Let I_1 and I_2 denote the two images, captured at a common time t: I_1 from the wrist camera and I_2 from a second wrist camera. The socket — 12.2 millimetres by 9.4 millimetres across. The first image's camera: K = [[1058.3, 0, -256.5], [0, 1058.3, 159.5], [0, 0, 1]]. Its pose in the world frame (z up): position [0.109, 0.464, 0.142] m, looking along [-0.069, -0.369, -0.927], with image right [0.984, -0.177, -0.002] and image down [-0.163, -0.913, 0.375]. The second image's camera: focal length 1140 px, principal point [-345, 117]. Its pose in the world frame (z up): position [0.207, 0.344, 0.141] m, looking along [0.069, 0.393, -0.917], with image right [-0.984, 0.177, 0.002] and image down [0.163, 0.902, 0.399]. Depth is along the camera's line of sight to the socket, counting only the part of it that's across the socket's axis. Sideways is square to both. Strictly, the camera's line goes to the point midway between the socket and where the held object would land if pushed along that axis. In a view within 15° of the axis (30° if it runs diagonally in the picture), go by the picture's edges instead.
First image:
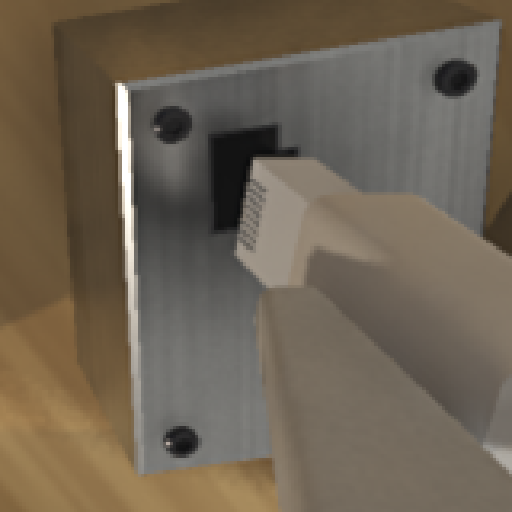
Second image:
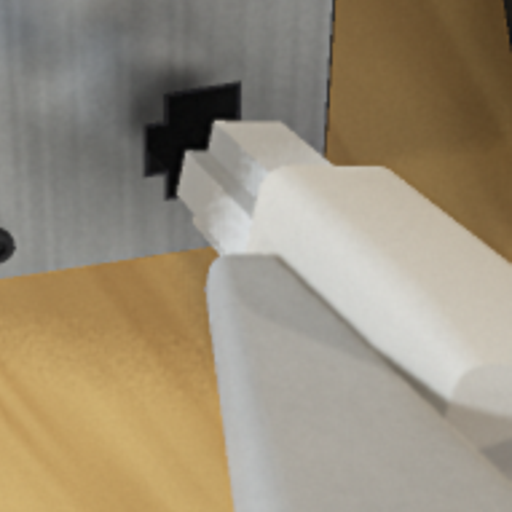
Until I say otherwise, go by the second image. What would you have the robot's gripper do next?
Twist the gripped Ethernet connector 10° counterclockwise, as seen from its rear end. Then guide it straight in.
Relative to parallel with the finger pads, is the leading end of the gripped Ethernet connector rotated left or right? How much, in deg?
Right, 1°
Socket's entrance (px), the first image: [244, 180]
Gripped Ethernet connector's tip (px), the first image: [272, 206]
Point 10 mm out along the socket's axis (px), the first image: [284, 216]
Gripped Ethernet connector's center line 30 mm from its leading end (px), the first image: [445, 354]
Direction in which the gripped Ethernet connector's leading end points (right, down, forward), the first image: [-0.02, -0.37, 0.93]
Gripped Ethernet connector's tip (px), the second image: [234, 172]
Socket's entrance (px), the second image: [201, 142]
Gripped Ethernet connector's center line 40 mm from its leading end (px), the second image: [487, 424]
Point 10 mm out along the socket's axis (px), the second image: [245, 183]
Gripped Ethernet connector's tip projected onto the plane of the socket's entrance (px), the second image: [202, 142]
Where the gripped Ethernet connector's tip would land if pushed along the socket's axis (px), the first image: [243, 180]
